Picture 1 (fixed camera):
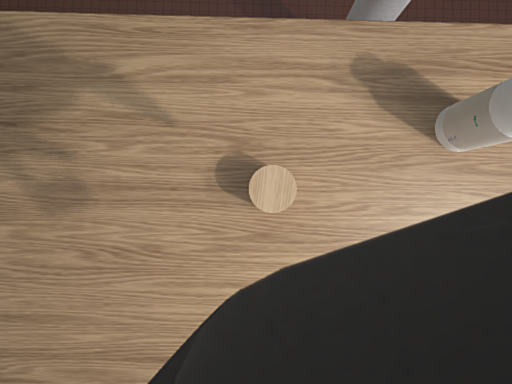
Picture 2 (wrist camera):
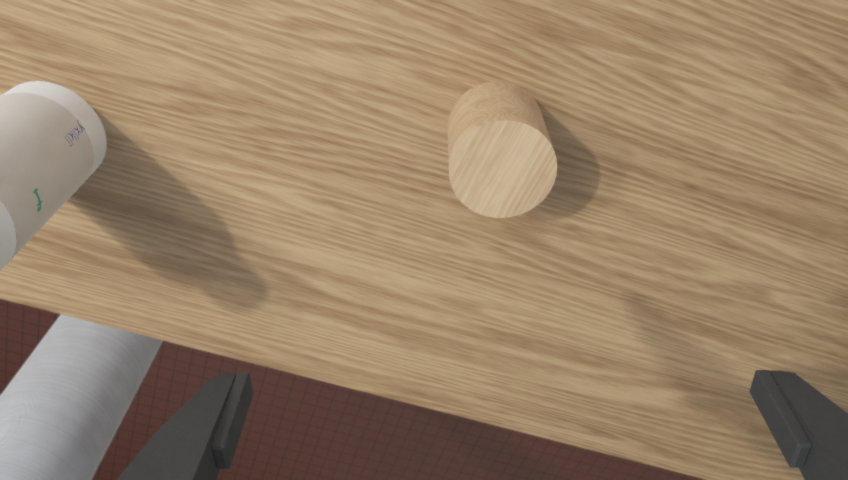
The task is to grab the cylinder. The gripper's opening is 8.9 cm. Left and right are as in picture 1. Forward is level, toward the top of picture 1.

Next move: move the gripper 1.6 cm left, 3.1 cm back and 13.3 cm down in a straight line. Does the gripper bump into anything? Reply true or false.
false
